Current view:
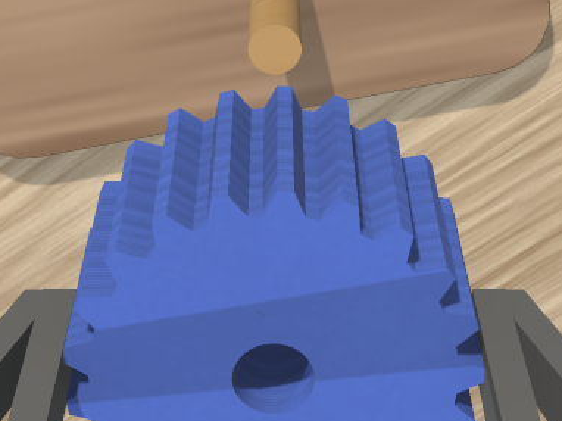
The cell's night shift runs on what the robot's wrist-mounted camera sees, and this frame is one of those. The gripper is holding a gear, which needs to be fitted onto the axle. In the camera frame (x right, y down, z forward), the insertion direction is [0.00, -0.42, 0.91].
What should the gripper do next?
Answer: Shift the gear 4 mm toward the viewer. Then guide it straight on.

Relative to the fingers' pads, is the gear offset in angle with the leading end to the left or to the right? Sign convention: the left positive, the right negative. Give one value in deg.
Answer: 0

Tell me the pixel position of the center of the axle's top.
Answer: [274, 49]

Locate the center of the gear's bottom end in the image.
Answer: [273, 255]

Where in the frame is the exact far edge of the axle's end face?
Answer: [274, 74]

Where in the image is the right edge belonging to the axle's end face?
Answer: [301, 49]

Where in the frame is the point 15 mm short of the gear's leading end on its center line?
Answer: [273, 336]

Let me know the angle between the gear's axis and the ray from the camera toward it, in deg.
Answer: 30 deg

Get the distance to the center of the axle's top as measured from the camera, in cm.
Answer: 19.6 cm

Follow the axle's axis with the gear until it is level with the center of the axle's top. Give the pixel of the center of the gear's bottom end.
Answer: [273, 83]
